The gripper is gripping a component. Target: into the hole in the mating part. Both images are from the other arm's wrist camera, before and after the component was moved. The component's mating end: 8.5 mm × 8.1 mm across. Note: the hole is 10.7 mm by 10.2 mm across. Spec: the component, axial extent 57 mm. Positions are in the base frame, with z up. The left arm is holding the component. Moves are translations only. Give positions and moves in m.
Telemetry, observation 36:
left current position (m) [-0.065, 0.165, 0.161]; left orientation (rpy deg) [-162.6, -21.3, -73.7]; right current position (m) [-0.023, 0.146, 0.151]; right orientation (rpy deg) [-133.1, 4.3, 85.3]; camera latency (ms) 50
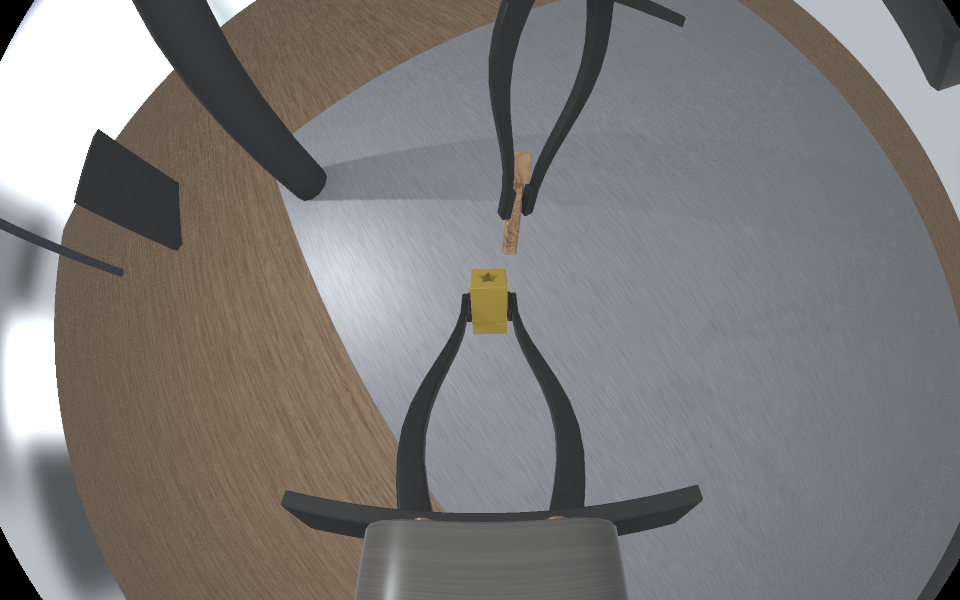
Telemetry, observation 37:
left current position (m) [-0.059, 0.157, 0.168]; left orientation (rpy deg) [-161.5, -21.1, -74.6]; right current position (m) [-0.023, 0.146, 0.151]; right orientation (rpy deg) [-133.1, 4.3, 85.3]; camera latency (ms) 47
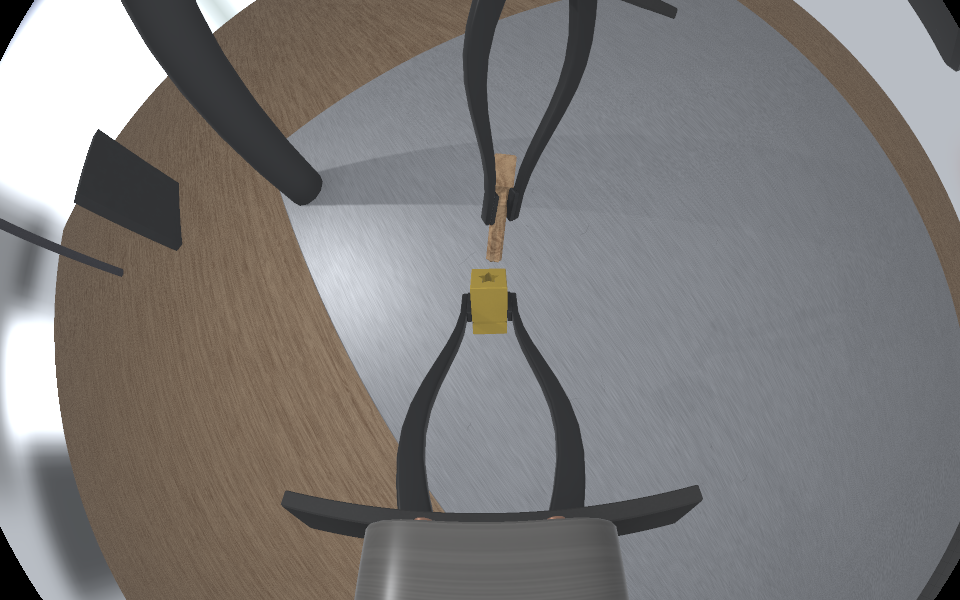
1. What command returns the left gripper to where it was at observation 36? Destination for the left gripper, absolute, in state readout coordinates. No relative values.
[-0.065, 0.165, 0.161]

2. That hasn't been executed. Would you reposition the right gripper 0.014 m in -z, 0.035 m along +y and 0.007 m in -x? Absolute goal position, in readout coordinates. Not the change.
[-0.030, 0.181, 0.137]
